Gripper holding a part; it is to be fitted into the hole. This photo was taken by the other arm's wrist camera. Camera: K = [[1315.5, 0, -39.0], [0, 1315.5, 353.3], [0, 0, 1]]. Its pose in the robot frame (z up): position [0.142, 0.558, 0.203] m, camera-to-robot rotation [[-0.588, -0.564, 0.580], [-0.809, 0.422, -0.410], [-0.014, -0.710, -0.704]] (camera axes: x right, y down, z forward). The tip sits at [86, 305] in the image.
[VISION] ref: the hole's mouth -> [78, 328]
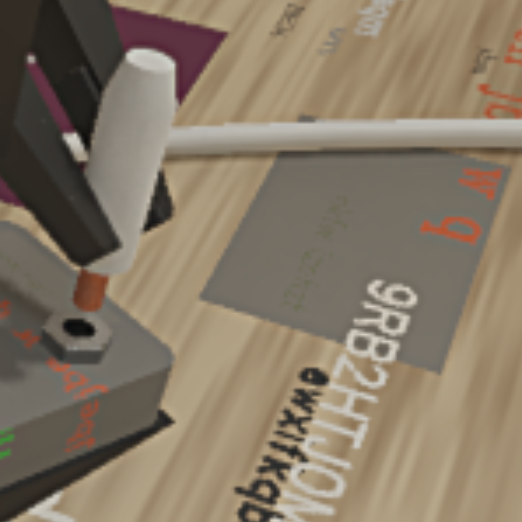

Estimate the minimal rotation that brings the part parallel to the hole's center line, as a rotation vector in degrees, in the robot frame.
[0, 0, 0]
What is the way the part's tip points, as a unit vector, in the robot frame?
[0.00, 0.21, -0.98]
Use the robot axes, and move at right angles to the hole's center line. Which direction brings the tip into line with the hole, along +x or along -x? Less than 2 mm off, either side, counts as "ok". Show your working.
Move right ≈ -0.3 mm, along [-0.76, -0.64, -0.14]
Move farther from the camera ≈ -0.2 mm, along [0.65, -0.74, -0.16]
x: -0.3 × -0.76 + -0.2 × 0.65 = 0.1 mm
So: ok
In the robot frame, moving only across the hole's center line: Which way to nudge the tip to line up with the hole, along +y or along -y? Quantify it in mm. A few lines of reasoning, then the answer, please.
Move right ≈ -0.3 mm, along [-0.76, -0.64, -0.14]
Move farther from the camera ≈ -0.2 mm, along [0.65, -0.74, -0.16]
y: -0.3 × -0.64 + -0.2 × -0.74 = 0.3 mm
So: +y, 0.3 mm
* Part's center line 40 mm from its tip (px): [138, 106]
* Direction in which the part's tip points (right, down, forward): [-0.15, 0.78, 0.60]
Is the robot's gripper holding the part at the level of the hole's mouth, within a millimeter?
No
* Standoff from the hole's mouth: 5.1 mm
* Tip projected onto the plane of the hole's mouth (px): [80, 328]
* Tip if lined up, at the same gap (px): [84, 306]
